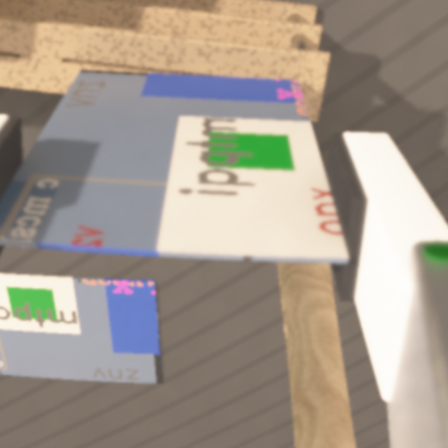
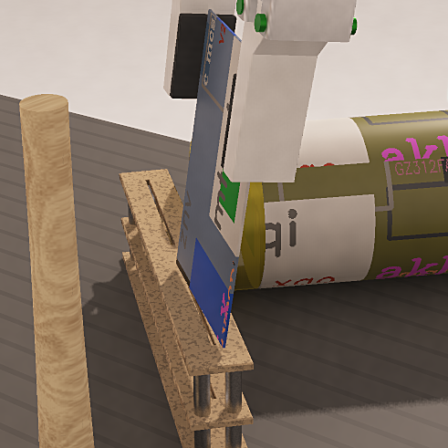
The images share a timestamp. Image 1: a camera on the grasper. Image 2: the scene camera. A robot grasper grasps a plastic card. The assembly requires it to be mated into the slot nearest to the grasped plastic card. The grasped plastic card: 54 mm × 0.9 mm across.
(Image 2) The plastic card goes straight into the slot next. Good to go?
No. Tilt the plastic card's tail end 7.6° to the left and 2.2° nearer to the camera, pivoting on its leading end. Twist it 4.0° clockwise, as seen from its tail end. Shift the plastic card 0.0011 m to the left and 0.0048 m further from the camera. Then push it straight in.

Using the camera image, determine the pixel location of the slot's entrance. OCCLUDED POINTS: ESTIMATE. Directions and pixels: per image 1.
(169, 72)

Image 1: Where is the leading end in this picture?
(188, 76)

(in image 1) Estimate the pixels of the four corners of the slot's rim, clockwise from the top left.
(65, 58), (274, 81), (273, 86), (65, 63)

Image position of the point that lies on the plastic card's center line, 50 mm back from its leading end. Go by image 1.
(175, 156)

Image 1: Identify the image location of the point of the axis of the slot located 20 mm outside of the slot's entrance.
(162, 109)

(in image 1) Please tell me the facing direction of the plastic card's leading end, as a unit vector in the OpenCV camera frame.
[-0.02, -0.28, 0.96]

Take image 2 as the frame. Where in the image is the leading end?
(199, 303)

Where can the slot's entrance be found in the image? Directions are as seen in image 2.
(195, 299)

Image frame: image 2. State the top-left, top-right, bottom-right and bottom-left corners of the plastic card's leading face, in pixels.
(176, 265), (179, 265), (223, 346), (220, 346)

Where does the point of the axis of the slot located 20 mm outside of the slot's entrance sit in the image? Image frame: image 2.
(194, 242)

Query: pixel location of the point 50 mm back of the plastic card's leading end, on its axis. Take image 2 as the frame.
(219, 153)

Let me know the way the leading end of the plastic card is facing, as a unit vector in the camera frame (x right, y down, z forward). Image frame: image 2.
[-0.09, 0.91, 0.41]

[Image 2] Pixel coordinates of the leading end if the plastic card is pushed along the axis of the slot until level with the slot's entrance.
(199, 307)

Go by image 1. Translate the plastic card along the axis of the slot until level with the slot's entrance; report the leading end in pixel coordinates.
(189, 74)
